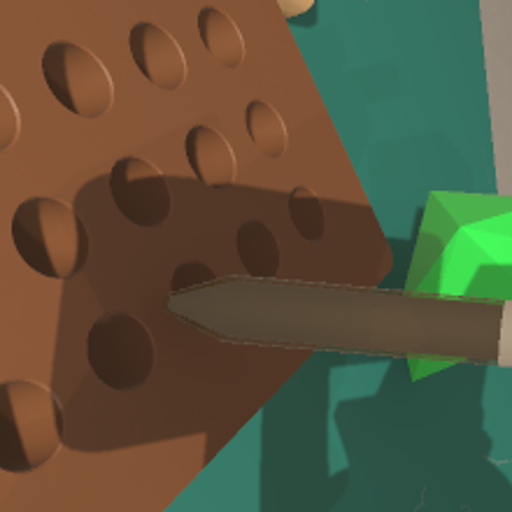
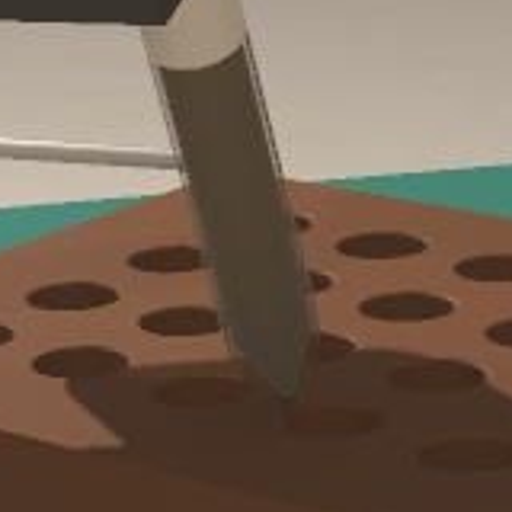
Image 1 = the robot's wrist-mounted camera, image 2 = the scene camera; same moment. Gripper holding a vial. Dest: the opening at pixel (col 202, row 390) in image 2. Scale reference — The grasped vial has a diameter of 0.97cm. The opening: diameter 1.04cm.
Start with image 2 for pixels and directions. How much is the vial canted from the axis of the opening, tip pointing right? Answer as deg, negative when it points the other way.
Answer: 9

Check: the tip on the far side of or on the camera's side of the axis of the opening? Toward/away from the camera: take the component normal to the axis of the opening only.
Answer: Camera's side

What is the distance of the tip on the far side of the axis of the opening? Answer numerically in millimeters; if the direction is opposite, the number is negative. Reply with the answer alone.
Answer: -4.8

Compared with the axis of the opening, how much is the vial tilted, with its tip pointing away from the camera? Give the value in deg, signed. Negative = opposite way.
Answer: 26
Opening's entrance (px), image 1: [123, 350]
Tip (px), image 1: [165, 302]
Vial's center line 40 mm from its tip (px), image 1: [448, 327]
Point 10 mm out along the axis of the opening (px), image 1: [184, 335]
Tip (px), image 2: [288, 395]
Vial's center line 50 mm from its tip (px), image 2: [190, 17]
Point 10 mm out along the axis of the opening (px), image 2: [197, 297]
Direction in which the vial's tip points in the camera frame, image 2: [0.26, 0.75, 0.61]
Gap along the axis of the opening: 0.6 mm
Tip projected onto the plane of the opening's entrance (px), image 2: [288, 401]
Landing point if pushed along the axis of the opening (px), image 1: [161, 303]
